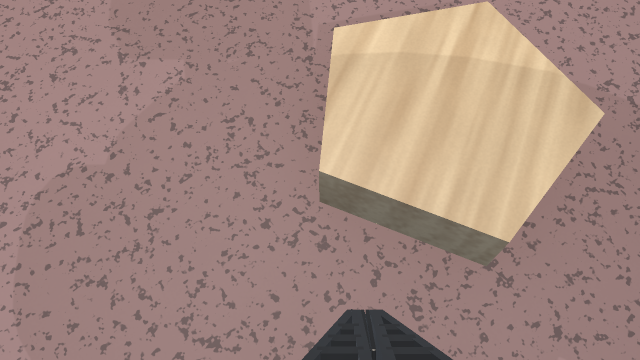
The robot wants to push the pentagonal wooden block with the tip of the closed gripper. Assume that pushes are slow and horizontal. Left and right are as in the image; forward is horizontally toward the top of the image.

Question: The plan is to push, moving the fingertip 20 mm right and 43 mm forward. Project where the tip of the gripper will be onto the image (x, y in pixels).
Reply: (429, 176)

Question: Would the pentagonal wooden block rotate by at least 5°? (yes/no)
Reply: no

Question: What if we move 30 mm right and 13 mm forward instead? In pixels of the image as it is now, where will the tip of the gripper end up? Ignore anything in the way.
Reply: (482, 284)

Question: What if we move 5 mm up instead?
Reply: (367, 333)

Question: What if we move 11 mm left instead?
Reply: (318, 337)

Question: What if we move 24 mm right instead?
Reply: (464, 337)
